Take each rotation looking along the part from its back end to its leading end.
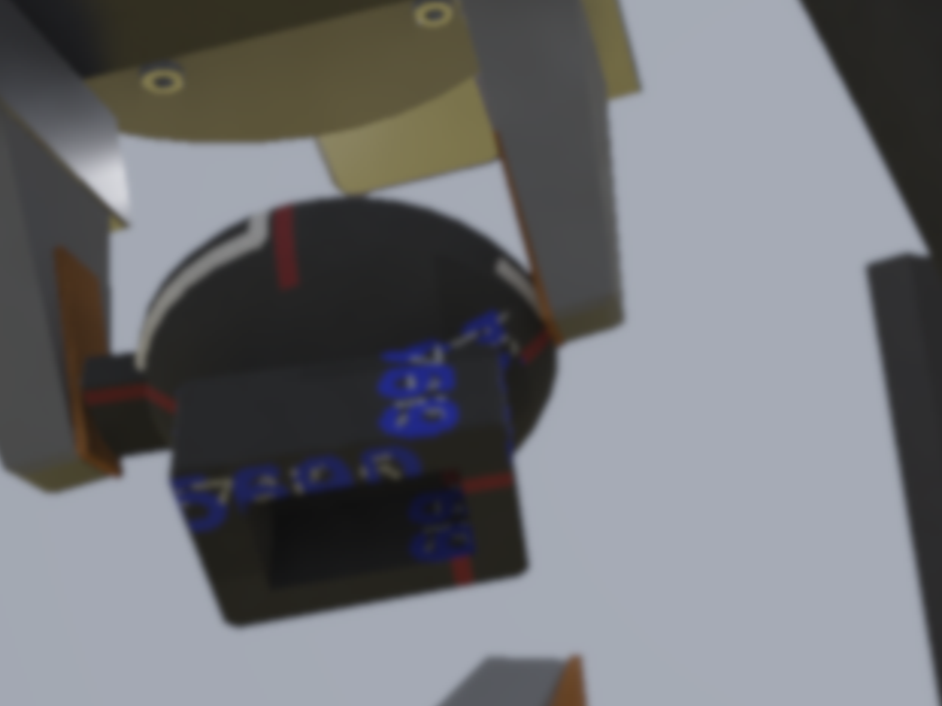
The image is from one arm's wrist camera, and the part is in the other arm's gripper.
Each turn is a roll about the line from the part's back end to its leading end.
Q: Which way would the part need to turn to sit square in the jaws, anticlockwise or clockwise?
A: Clockwise
